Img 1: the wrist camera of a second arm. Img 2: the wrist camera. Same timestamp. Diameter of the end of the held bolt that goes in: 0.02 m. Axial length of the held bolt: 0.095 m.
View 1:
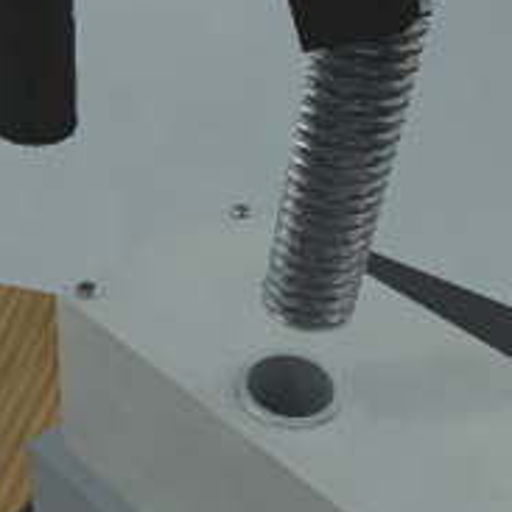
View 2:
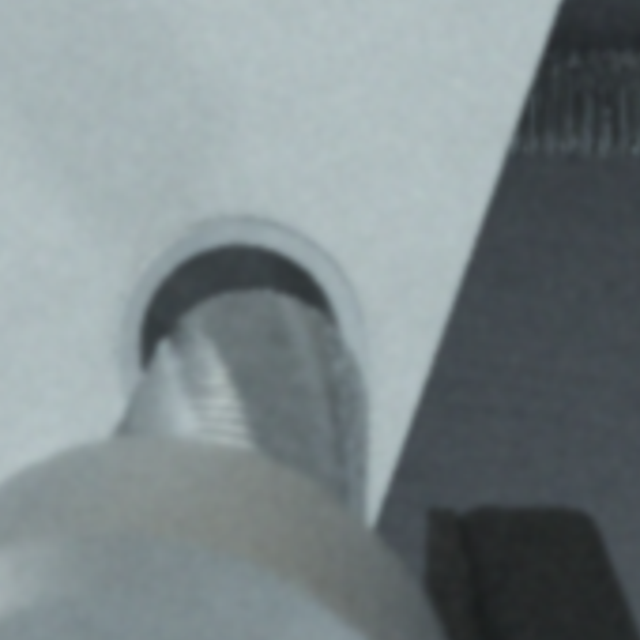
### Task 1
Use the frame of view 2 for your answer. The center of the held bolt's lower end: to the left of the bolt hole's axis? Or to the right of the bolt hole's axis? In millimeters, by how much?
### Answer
0 mm

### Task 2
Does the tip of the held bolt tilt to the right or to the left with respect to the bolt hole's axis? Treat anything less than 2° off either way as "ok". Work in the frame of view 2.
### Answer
Right

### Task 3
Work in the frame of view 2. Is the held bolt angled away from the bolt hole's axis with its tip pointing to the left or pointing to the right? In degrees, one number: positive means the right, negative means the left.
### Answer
7.5
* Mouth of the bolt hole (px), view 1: [290, 385]
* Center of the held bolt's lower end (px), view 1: [306, 308]
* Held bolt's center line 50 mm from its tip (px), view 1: [359, 75]
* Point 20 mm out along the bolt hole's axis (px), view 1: [303, 318]
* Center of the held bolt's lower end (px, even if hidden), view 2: [256, 400]
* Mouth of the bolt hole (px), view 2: [240, 347]
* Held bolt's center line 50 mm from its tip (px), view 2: [209, 583]
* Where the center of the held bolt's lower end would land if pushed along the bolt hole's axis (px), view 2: [240, 346]
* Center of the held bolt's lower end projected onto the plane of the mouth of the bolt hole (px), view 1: [290, 385]

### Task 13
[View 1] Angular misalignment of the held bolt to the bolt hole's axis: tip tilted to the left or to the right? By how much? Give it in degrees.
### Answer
Left, 1.5°

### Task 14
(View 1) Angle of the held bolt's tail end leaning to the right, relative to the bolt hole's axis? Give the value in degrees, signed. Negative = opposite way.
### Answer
1.5
